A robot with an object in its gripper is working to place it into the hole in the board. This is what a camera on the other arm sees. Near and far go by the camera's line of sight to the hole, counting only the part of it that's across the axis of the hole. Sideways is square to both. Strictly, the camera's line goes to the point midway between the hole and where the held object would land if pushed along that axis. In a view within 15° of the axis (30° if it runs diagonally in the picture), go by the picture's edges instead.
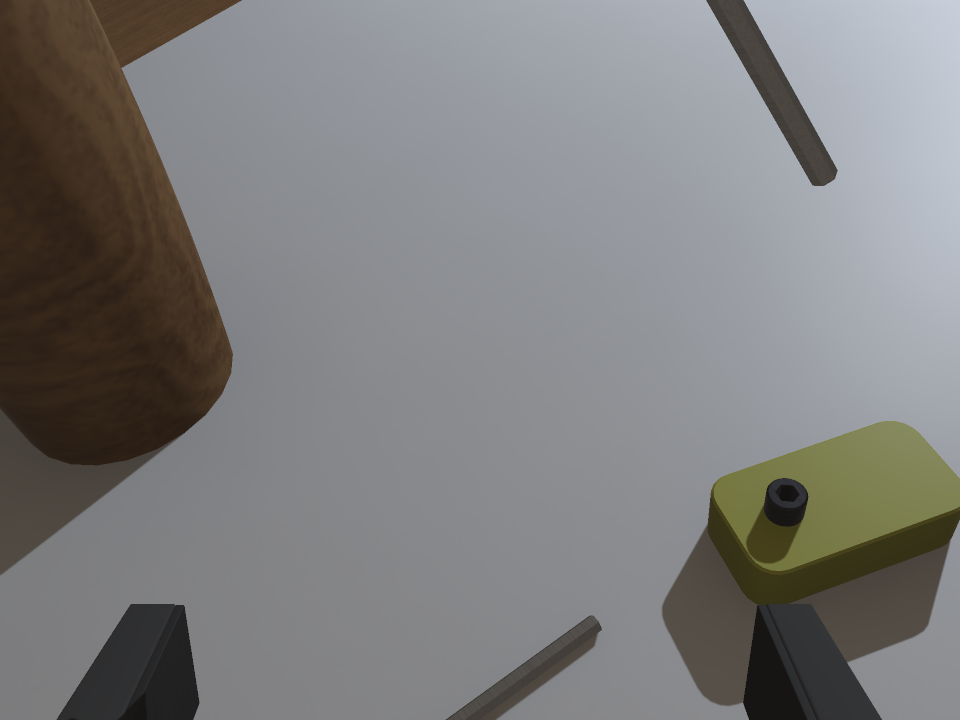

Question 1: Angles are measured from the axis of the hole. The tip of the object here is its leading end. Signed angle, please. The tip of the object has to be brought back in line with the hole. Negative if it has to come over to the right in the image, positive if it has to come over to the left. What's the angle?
32°
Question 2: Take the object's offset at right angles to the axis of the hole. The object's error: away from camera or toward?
Away from the camera.
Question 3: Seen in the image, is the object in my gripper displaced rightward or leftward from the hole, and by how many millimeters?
Leftward, 3 mm
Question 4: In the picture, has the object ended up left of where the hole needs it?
Yes
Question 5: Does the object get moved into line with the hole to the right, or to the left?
right
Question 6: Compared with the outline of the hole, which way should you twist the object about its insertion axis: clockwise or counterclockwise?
Twist it clockwise.
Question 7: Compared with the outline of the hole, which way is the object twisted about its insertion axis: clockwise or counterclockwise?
It's twisted counterclockwise.
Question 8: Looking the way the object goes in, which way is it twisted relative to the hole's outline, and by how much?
Counterclockwise, 17°
